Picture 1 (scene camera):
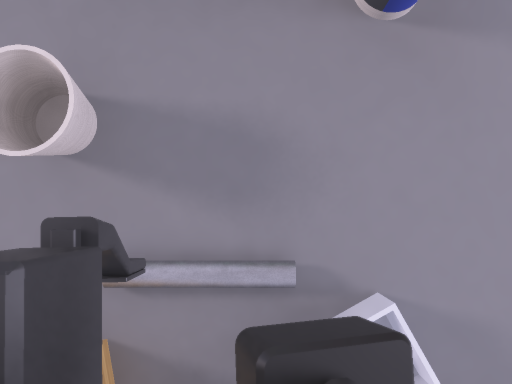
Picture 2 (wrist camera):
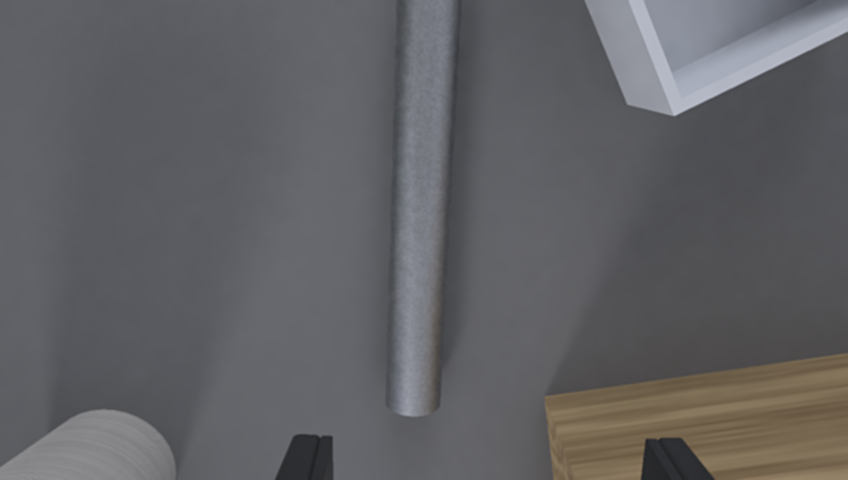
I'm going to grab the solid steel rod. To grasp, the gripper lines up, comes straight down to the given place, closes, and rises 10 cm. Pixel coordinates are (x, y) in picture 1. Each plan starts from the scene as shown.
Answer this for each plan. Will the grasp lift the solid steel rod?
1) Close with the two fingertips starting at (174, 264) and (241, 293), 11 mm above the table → No.
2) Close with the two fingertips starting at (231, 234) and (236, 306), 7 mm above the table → Yes.
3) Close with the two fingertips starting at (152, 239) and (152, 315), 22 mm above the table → No.
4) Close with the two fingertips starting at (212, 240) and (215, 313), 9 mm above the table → Yes.
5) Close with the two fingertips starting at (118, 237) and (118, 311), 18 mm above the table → No.
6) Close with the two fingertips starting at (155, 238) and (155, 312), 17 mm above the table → No.
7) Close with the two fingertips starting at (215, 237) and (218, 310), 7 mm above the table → Yes.
